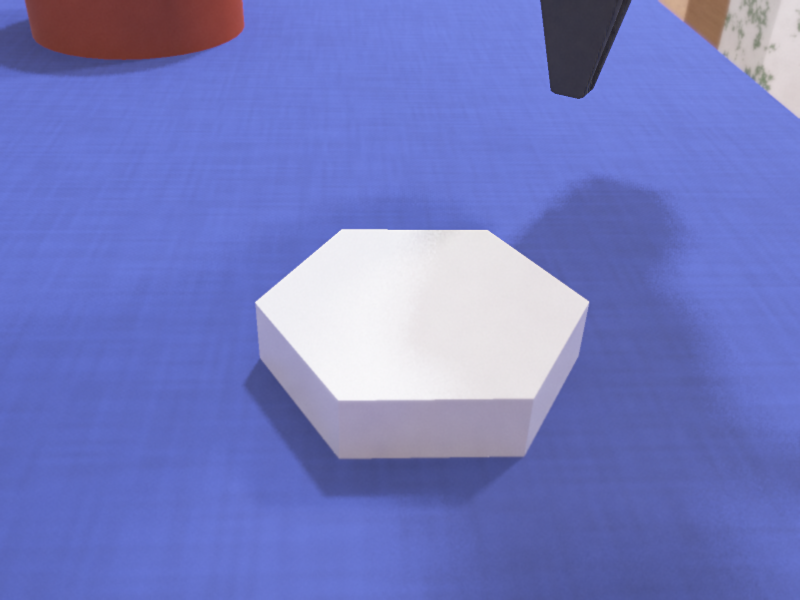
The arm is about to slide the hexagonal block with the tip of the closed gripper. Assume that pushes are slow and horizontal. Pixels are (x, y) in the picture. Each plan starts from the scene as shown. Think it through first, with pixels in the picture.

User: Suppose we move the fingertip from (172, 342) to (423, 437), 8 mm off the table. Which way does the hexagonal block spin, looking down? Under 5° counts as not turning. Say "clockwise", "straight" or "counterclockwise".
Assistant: Center of mass: (422, 330)
Looking along the push, its line passes 31 mm right of the center of mass.
Pushing on the right turns it counterclockwise.
Answer: counterclockwise

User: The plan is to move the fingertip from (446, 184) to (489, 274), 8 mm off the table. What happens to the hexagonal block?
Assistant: Center of mass: (422, 330)
Looking along the push, its line passes 20 mm left of the center of mass.
Pushing on the left turns it clockwise.
Answer: It slides, and turns clockwise by about 15° (seen from above).

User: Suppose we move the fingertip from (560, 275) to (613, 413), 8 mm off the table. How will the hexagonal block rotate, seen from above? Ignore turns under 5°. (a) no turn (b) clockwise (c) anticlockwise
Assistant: Center of mass: (422, 330)
Looking along the push, its line passes 36 mm left of the center of mass.
Pushing on the left turns it clockwise.
Answer: b

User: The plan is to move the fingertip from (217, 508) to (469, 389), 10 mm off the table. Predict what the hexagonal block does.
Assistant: Center of mass: (422, 330)
Looking along the push, its line passes 23 mm right of the center of mass.
Pushing on the right turns it counterclockwise.
Answer: It slides, and turns counterclockwise by about 20° (seen from above).

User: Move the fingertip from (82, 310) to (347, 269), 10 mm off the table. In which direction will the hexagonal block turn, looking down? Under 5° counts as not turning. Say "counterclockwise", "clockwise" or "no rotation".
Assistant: Center of mass: (422, 330)
Looking along the push, its line passes 25 mm left of the center of mass.
Pushing on the left turns it clockwise.
Answer: clockwise
